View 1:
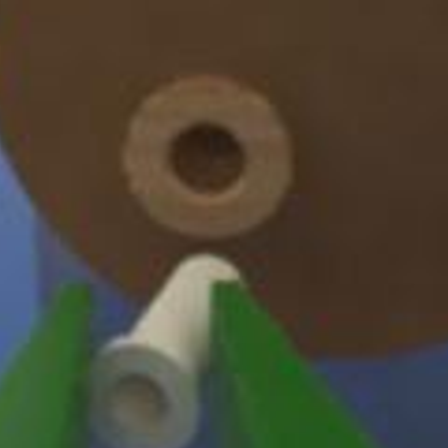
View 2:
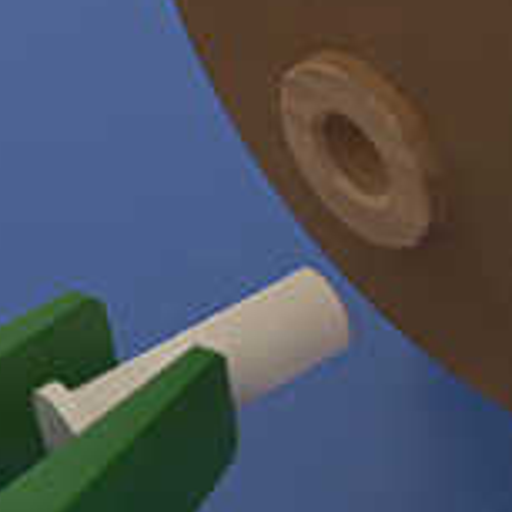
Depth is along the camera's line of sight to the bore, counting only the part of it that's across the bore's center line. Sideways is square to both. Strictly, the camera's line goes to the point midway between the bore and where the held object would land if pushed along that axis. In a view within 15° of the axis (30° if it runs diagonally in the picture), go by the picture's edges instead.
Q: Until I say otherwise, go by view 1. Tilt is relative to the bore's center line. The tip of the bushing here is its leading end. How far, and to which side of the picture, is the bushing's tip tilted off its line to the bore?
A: 7° to the right

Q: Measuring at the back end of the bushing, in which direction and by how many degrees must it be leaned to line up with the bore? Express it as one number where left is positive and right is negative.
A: -7°

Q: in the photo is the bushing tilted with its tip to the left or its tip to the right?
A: right

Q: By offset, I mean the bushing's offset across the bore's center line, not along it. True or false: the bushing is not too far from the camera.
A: False

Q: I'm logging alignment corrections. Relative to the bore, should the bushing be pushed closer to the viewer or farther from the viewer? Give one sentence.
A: It should be pushed closer to the viewer.

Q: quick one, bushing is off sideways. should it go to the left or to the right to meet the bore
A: to the left

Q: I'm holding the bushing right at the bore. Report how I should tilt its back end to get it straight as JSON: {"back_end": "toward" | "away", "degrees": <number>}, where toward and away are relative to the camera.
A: {"back_end": "away", "degrees": 2}

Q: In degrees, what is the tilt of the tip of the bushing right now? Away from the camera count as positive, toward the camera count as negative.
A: +2°
